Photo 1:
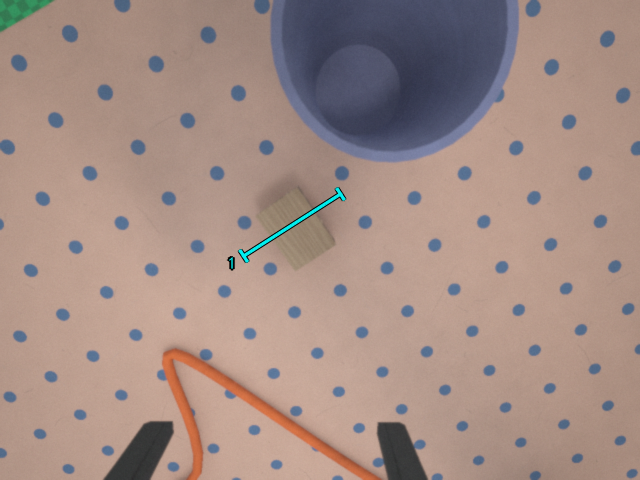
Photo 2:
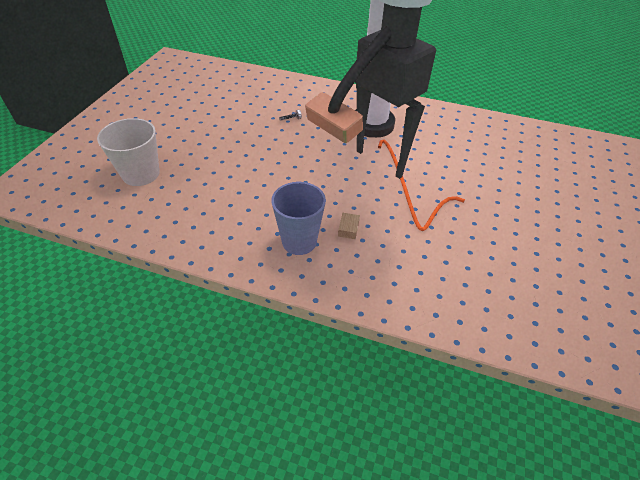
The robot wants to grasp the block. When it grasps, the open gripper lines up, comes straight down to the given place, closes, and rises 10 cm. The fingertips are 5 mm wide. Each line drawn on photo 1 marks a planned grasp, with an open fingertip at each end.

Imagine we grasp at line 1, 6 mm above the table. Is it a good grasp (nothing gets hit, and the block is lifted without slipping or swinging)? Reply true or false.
true
